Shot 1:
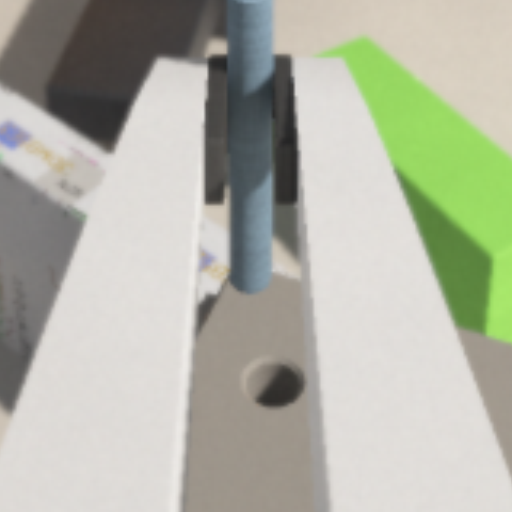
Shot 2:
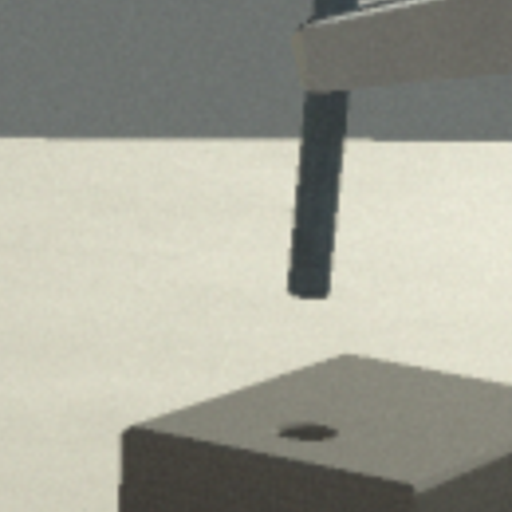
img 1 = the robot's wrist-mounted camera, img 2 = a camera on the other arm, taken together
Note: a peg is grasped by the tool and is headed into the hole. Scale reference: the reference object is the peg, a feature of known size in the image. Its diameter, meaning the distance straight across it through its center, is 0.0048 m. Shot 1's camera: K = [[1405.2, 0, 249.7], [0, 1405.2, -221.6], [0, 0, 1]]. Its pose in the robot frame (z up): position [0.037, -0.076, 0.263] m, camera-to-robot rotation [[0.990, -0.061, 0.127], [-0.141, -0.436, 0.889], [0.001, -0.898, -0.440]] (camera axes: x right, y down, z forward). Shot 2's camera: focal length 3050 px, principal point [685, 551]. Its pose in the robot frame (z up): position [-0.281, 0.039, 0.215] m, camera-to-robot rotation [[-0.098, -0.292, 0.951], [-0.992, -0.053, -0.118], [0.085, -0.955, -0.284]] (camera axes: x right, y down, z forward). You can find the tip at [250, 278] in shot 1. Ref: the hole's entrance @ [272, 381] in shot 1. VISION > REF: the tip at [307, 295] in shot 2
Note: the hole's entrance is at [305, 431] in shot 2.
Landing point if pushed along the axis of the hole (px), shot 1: [250, 380]
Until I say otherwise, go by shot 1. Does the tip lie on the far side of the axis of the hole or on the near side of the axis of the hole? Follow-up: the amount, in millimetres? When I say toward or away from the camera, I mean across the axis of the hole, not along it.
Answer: Far side, 0.1 mm
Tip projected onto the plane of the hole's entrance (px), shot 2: [300, 437]
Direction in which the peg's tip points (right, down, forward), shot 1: [0.00, 0.88, 0.48]
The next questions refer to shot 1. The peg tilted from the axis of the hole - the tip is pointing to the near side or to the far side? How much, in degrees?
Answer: Far side, 3 degrees
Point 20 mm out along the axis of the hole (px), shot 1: [274, 255]
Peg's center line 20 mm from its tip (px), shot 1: [250, 146]
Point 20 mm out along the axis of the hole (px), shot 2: [314, 258]
